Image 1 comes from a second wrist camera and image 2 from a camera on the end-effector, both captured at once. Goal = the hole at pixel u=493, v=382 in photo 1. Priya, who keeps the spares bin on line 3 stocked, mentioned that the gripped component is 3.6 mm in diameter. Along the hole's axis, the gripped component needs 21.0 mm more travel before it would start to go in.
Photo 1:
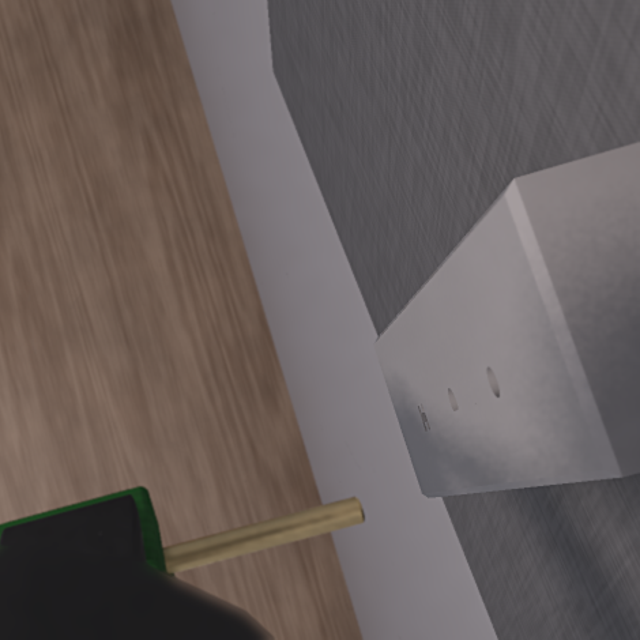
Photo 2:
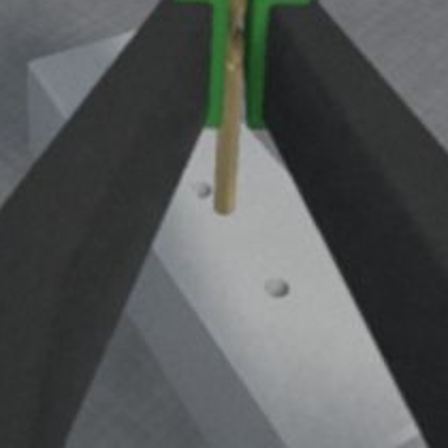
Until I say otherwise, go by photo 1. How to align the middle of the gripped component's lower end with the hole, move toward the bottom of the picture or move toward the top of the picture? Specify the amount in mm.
11.2 mm up
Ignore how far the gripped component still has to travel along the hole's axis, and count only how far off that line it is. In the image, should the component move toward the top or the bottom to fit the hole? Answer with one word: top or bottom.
top
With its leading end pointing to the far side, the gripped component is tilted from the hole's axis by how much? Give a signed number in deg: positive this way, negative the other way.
-0.3
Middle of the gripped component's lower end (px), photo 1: (361, 509)
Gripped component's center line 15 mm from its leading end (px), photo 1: (250, 538)
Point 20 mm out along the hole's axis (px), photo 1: (343, 423)
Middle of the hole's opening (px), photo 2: (277, 287)
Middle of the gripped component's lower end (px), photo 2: (224, 209)
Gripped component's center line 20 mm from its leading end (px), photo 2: (229, 104)
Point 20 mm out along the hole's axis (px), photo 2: (284, 193)
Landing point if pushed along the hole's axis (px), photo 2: (218, 310)
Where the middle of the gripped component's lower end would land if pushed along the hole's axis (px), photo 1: (520, 466)
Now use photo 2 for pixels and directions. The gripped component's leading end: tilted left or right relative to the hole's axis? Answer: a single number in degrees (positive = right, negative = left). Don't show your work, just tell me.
0.0
